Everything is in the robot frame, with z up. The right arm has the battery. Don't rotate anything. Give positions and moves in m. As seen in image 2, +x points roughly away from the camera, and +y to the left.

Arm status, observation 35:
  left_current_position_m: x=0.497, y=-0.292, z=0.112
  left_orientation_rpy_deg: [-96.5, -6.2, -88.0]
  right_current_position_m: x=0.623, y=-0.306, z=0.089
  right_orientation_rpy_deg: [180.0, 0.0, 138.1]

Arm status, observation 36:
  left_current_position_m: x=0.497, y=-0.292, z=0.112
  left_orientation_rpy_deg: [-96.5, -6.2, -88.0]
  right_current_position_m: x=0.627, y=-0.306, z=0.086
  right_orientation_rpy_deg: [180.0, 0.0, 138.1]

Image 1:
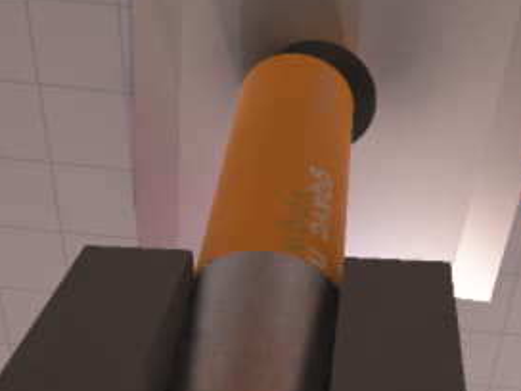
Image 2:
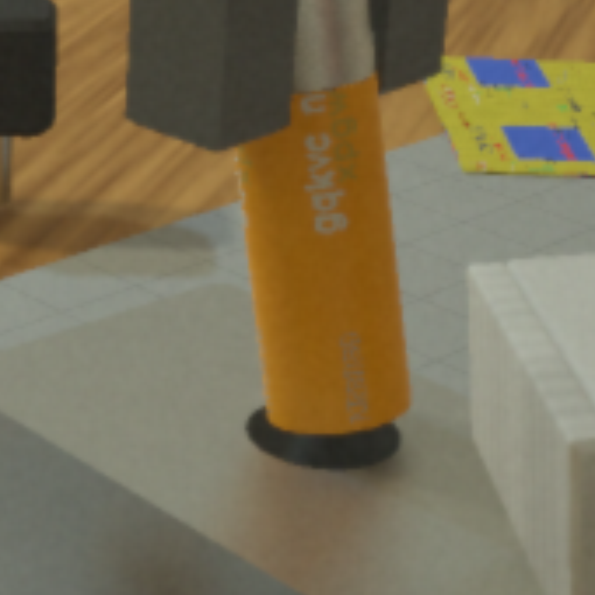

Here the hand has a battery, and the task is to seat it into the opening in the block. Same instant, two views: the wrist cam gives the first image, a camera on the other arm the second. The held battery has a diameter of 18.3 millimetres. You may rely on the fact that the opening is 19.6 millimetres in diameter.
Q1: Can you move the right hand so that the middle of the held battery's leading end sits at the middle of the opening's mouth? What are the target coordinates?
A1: x=0.625, y=-0.304, z=0.084
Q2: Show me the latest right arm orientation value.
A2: [180.0, 0.0, 138.1]
